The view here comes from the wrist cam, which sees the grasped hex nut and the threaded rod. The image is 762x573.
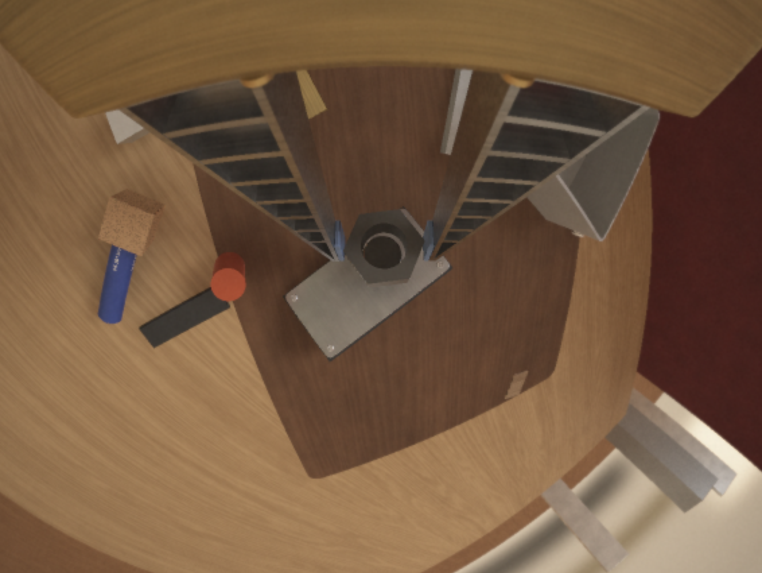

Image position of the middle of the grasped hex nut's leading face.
[383, 253]
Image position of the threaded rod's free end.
[382, 254]
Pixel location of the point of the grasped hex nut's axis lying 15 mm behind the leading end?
[384, 246]
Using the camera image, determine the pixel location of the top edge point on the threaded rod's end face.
[382, 236]
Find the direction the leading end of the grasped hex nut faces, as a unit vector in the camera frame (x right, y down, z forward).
[0.02, 0.11, 0.99]
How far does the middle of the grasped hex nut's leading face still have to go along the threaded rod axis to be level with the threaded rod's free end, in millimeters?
Can't tell exactly when looking along the axis: roughly 0 to 8 mm. A look from the side would settle it.
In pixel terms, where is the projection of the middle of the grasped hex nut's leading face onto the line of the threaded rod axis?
[382, 253]
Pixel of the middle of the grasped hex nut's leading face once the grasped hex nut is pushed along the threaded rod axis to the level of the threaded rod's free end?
[383, 254]
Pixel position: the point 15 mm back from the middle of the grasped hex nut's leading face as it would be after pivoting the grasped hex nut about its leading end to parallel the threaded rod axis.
[384, 246]
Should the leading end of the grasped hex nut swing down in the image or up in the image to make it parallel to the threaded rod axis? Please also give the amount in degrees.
0°
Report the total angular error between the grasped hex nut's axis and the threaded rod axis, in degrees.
0°
